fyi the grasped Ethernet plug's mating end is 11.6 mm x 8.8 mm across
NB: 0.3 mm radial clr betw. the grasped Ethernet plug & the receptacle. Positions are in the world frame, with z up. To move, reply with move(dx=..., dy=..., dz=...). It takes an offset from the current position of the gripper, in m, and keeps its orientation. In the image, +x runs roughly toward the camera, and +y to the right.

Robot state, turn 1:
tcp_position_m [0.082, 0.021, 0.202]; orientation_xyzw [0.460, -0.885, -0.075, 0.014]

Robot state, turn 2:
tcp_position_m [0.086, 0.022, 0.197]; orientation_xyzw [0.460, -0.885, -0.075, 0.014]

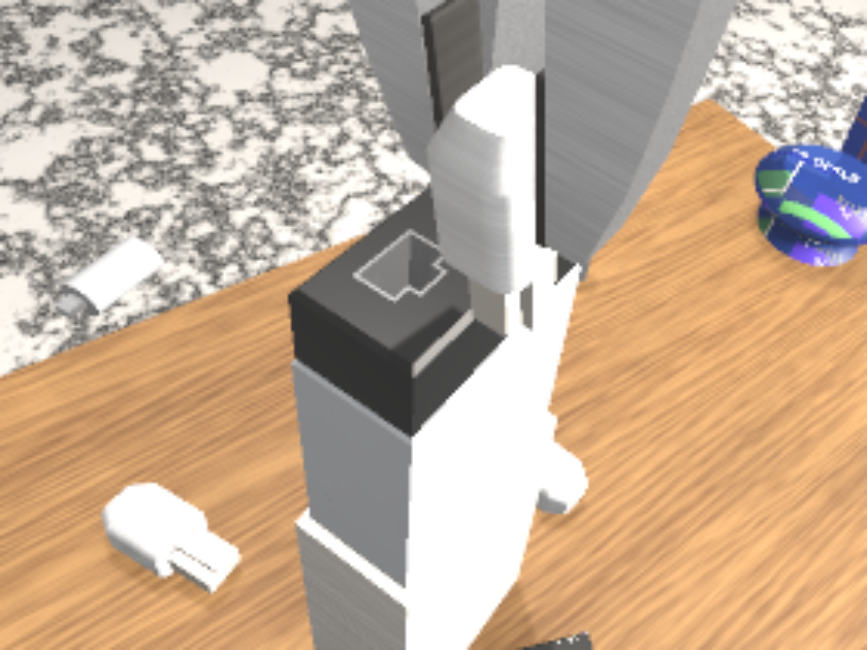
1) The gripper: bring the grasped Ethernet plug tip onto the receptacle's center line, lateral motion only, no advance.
move(dx=-0.006, dy=-0.018, dz=0.000)
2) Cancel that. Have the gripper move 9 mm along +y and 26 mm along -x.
move(dx=-0.026, dy=0.009, dz=0.000)
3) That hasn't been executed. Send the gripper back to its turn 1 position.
move(dx=-0.004, dy=-0.001, dz=0.005)
